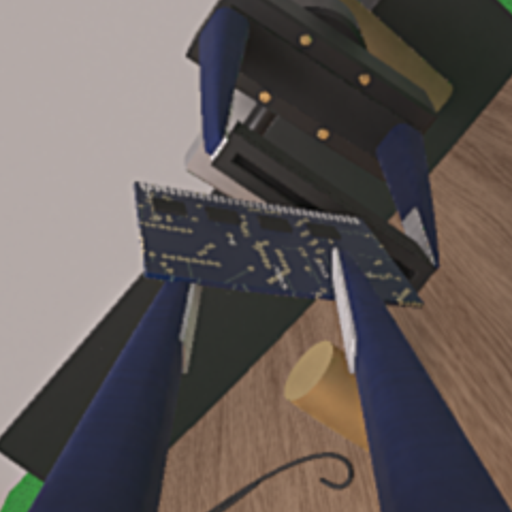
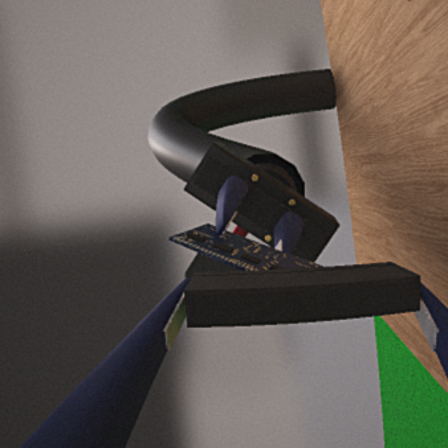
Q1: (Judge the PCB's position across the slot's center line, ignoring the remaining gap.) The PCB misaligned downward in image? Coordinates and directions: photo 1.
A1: No
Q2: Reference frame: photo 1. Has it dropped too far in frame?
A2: No
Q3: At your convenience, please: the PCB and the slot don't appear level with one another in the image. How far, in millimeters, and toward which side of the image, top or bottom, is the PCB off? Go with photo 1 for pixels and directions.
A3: Toward the top, 9.6 mm
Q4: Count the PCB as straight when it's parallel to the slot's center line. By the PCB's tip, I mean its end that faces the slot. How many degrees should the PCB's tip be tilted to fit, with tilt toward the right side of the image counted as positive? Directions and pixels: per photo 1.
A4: 13°
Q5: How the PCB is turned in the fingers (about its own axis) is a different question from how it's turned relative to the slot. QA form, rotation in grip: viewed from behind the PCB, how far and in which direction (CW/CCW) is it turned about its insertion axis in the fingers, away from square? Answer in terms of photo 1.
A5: 17° CW
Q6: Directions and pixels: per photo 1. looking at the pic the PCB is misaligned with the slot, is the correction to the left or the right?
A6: to the right
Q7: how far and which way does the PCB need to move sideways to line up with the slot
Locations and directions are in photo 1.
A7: 22.2 mm right
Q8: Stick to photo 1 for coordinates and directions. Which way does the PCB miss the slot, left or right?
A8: left
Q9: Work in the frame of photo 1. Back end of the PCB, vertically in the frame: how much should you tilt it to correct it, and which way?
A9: 14°, up
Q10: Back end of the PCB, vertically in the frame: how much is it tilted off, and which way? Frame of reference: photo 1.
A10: 14°, down
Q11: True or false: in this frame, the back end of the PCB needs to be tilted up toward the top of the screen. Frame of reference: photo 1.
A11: True
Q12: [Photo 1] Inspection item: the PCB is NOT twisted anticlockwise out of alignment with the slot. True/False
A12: False
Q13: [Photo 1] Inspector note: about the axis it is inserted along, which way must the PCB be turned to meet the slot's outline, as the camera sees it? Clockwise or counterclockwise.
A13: clockwise
